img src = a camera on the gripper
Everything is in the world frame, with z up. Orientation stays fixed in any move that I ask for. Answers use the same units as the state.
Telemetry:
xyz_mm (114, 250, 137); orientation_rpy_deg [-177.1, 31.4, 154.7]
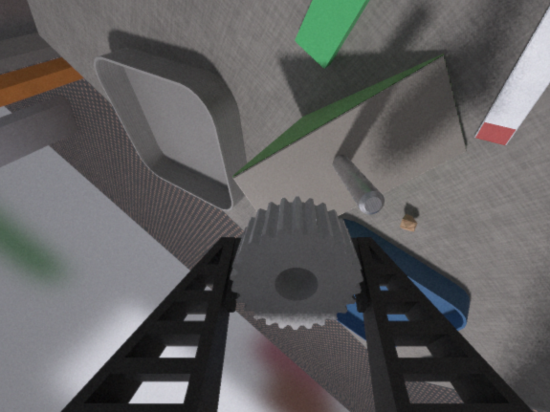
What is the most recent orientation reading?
[-177.1, 31.4, 154.7]
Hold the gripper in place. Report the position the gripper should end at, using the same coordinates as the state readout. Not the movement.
(114, 250, 137)
